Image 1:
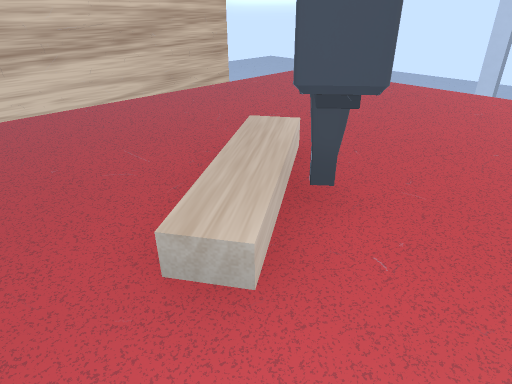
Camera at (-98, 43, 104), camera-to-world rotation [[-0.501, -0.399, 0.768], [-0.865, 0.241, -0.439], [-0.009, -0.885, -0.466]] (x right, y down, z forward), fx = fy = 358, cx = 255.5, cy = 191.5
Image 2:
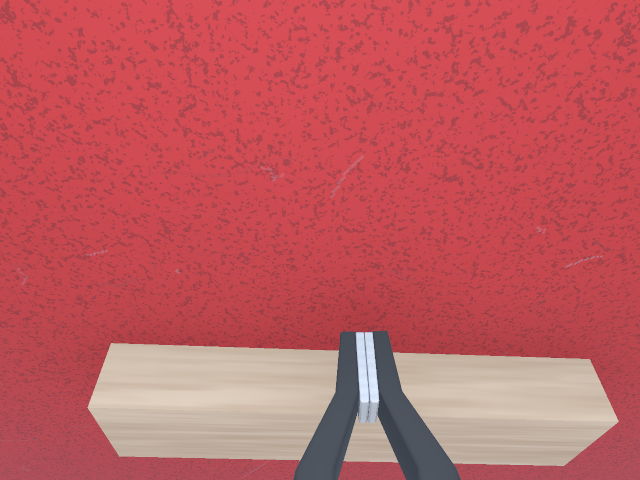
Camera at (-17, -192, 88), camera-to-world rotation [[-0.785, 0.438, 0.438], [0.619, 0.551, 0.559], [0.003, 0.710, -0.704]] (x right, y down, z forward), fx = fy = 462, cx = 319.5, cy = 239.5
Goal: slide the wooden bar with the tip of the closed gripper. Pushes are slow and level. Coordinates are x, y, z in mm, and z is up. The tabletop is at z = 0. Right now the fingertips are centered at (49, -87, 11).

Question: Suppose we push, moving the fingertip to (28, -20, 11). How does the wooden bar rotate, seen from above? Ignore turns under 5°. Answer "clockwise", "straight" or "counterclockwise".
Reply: clockwise

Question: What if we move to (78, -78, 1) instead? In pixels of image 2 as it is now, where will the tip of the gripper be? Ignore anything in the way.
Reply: (307, 357)

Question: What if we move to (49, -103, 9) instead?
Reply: (331, 316)

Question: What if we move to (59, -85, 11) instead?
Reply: (340, 356)

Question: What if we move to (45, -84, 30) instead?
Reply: (384, 403)
